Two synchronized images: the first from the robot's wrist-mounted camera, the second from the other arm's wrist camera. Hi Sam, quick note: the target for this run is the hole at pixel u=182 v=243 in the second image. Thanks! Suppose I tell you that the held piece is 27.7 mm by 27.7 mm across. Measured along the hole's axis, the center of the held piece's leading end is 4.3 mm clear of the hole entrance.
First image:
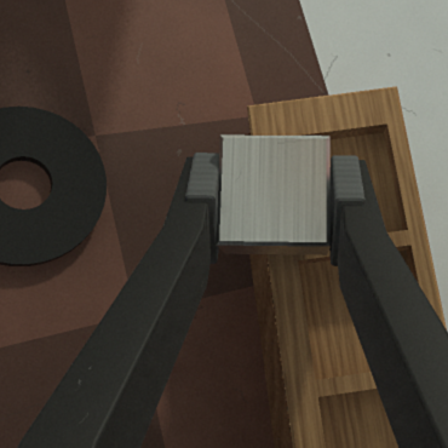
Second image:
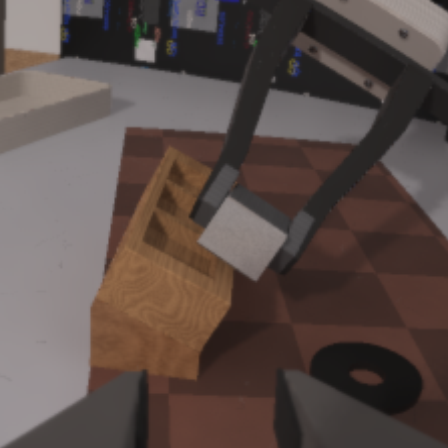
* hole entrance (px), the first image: (342, 183)
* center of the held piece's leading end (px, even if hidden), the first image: (277, 204)
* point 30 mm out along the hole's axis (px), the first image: (352, 150)
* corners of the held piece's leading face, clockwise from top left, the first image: (232, 158), (324, 159), (323, 252), (229, 250)
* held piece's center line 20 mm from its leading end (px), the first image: (274, 191)
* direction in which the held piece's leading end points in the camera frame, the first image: [0.04, 0.23, 0.97]
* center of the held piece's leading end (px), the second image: (230, 253)
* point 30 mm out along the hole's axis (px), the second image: (219, 182)
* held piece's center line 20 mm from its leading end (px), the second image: (257, 214)
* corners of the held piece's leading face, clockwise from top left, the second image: (210, 227), (260, 261), (253, 281), (198, 244)
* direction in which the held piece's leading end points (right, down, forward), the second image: [-0.51, 0.78, 0.37]
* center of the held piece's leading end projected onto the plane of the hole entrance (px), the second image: (225, 261)
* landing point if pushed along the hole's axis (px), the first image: (277, 208)

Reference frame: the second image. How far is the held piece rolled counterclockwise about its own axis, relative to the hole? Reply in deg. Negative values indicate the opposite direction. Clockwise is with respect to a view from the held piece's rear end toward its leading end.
-9

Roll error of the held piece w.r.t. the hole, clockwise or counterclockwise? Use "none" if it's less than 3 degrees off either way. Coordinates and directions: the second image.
clockwise

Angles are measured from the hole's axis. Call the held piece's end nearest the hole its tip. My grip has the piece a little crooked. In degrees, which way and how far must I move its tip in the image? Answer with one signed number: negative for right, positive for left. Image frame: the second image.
-2°

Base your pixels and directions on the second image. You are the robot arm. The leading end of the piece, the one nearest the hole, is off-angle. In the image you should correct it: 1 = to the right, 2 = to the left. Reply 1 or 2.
1

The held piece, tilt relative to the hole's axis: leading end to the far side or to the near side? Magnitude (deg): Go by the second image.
near side, 4 degrees

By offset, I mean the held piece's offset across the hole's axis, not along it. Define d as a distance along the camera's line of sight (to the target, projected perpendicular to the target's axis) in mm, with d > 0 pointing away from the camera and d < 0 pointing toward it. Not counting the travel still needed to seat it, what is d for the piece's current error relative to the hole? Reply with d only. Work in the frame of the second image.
7.6

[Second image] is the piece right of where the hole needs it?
yes

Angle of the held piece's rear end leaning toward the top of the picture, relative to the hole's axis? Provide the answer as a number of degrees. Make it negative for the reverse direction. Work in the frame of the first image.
-4
